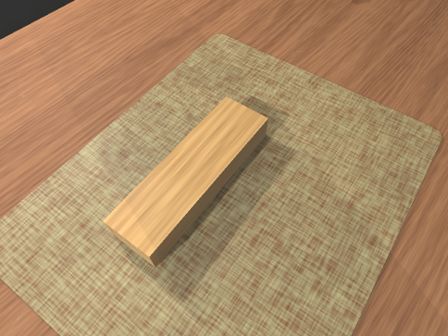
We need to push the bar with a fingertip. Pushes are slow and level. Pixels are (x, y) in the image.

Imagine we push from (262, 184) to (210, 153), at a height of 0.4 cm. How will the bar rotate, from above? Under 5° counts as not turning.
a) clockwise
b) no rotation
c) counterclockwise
c
